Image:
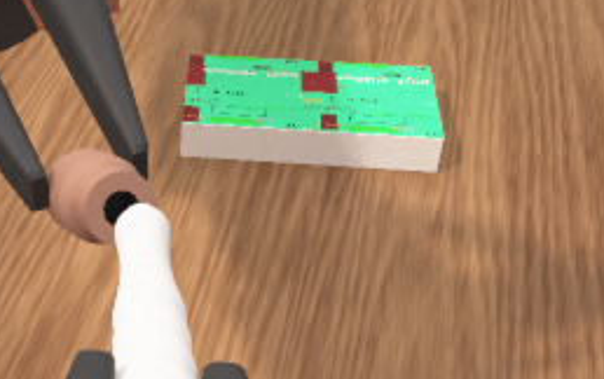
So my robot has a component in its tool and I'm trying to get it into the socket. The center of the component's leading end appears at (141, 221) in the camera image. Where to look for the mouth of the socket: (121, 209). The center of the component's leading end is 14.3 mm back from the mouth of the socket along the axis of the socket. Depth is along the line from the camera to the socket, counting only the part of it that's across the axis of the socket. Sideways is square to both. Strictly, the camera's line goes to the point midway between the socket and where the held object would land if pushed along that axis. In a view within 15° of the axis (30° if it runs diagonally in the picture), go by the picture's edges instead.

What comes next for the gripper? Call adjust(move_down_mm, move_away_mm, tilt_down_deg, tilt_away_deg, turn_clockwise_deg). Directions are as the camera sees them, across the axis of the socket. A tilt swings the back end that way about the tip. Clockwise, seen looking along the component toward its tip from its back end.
adjust(-0.4, 1.0, -9, 13, 0)
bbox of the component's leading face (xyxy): [122, 203, 160, 240]
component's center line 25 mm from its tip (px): (144, 258)
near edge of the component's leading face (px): (125, 213)
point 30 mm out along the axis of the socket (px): (183, 239)
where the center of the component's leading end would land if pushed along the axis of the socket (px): (114, 208)
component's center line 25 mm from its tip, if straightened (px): (199, 250)
